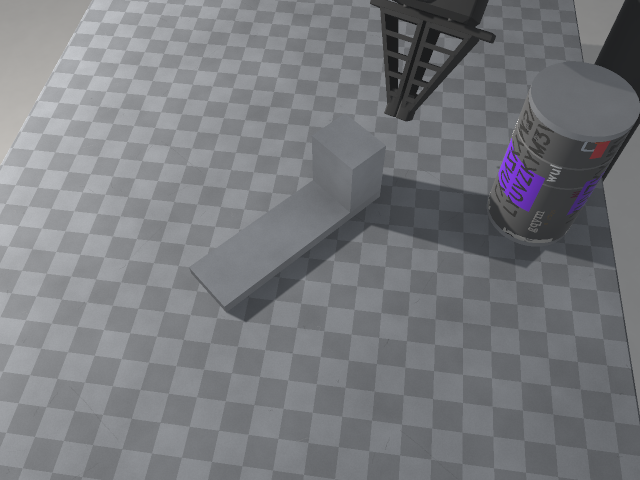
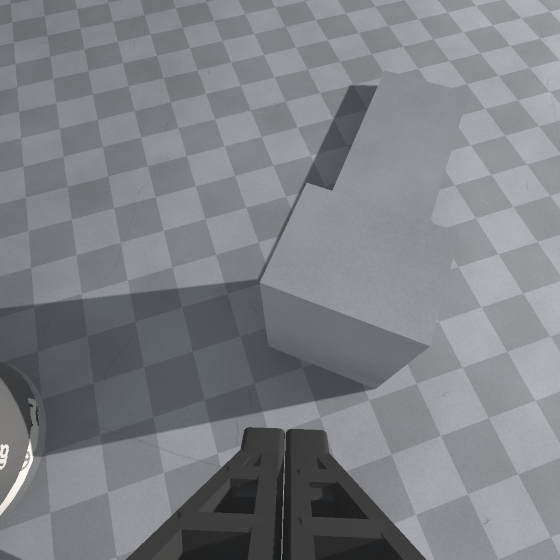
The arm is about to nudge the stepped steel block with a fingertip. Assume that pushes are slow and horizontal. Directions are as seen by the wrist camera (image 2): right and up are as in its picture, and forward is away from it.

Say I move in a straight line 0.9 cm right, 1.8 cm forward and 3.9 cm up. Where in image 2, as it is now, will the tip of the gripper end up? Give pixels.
(316, 297)

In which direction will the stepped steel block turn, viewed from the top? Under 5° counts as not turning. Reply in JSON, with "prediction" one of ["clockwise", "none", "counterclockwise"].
{"prediction": "none"}
